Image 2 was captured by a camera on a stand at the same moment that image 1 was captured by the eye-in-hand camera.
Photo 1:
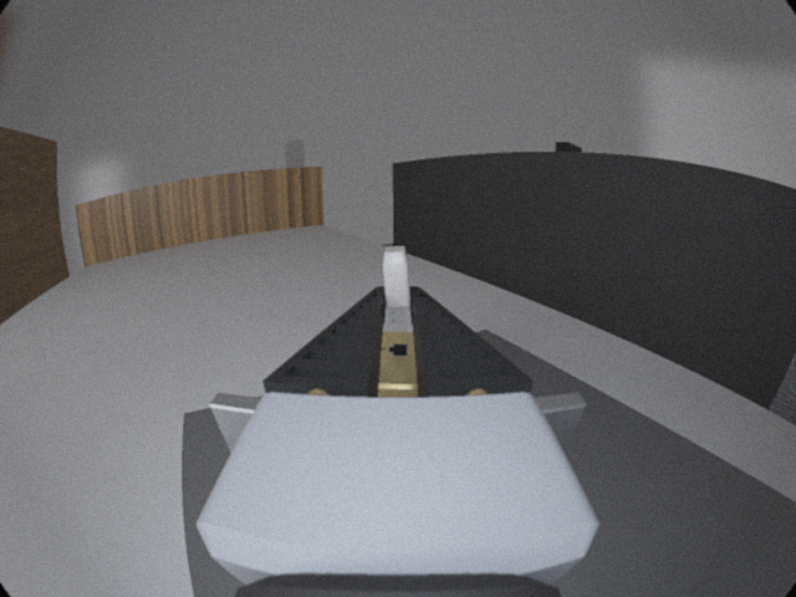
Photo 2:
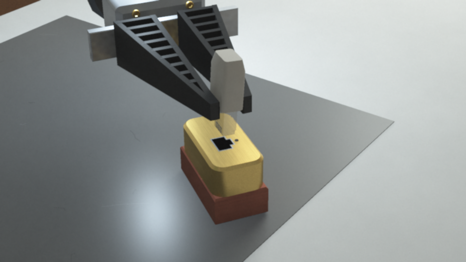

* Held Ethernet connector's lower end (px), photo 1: [400, 327]
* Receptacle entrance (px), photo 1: [399, 349]
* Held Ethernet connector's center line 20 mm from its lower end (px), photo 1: [397, 292]
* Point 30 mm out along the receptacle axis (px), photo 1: [400, 297]
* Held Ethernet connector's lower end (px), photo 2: [224, 130]
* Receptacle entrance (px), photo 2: [221, 143]
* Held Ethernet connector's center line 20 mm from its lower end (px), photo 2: [226, 95]
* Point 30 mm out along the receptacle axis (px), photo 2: [220, 94]
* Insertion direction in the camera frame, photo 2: [0.01, 0.86, 0.52]
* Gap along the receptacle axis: 11.2 mm
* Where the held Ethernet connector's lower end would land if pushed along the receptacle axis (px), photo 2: [224, 148]
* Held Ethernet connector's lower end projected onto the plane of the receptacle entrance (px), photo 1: [400, 345]

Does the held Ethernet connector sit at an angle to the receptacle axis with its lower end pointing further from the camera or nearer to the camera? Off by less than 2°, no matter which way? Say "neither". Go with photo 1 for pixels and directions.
neither

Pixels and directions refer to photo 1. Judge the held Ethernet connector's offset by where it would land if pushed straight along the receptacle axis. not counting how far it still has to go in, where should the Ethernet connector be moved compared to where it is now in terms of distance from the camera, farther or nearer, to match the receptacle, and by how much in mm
nearer, 4.7 mm

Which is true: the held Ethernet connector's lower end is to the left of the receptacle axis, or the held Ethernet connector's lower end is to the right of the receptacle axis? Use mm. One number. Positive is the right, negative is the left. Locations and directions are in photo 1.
+0.2

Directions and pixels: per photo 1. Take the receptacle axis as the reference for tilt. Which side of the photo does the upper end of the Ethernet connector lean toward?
The left.

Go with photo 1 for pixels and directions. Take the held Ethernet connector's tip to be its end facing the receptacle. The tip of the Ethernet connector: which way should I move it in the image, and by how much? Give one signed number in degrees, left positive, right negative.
4°
